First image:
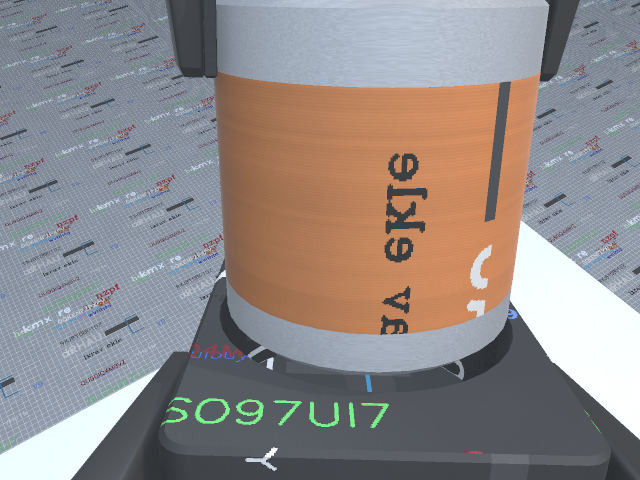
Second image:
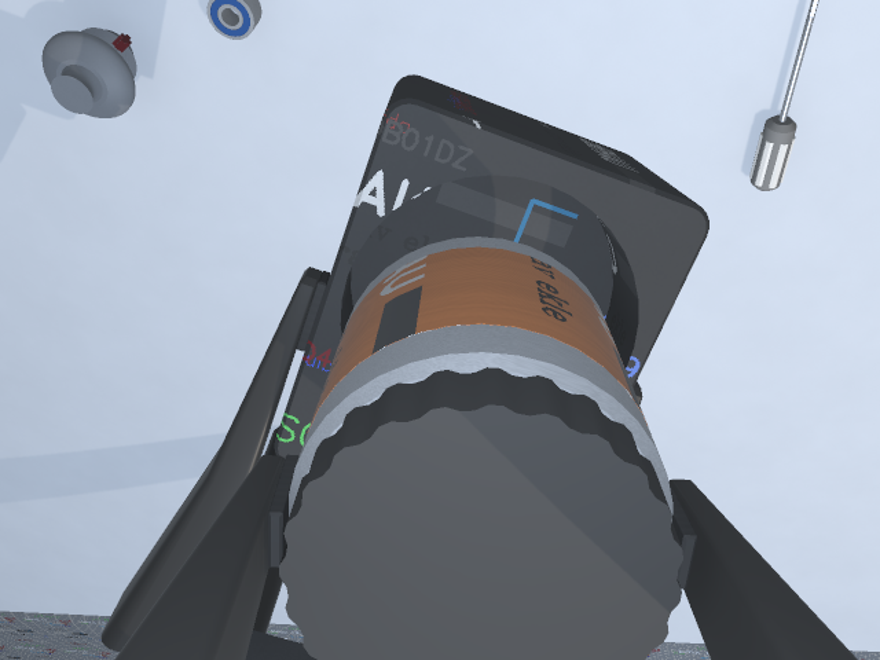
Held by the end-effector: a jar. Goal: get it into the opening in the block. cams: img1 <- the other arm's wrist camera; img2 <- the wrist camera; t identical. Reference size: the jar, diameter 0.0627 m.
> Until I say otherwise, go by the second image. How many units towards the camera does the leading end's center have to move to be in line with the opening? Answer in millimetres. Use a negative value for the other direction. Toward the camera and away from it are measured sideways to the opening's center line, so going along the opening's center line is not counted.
6.8
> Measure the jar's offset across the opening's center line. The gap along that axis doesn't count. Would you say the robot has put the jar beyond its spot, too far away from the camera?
Yes
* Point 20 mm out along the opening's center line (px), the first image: [369, 234]
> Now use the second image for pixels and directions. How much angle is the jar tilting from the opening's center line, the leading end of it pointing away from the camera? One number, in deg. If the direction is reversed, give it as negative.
-1.0
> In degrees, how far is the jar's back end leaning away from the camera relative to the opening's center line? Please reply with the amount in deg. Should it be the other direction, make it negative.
1.0
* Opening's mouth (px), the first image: [364, 310]
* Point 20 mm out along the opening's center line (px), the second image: [496, 356]
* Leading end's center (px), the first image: [365, 301]
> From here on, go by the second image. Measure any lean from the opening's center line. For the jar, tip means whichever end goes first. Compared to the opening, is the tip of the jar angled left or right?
Right.
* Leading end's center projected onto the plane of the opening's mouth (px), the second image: [474, 353]
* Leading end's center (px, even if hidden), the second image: [475, 364]
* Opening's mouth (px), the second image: [489, 324]
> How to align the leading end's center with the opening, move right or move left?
Right
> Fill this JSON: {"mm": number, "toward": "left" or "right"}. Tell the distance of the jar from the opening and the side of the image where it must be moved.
{"mm": 4.9, "toward": "right"}
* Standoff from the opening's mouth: 6.5 mm
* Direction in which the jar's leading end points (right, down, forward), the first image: [0.00, 0.93, 0.38]
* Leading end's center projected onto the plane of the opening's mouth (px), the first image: [363, 326]
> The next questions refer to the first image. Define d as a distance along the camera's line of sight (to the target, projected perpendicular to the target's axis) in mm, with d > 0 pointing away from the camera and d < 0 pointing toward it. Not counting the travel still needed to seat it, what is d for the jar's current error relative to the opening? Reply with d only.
-8.4
